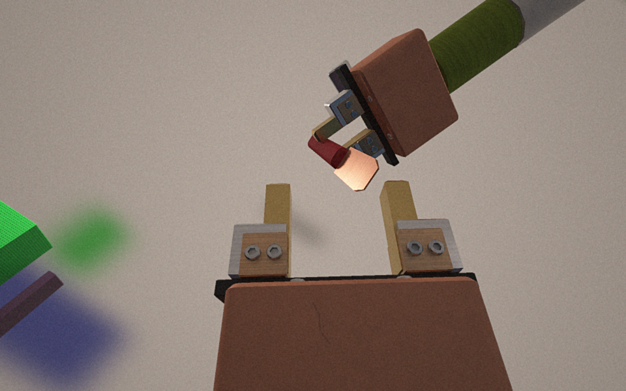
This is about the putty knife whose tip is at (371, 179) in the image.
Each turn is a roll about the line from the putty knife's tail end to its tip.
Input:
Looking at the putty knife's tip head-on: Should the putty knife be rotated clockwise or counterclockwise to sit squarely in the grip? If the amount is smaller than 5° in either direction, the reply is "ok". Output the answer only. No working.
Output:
Clockwise
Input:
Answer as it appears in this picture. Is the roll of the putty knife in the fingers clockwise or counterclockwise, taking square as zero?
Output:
Counterclockwise
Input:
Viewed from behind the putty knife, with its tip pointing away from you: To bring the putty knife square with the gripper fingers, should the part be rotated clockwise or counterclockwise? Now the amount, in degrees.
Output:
Counterclockwise, 23°
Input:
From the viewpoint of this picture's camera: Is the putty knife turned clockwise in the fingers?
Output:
No
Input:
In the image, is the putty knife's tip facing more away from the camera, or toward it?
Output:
Toward
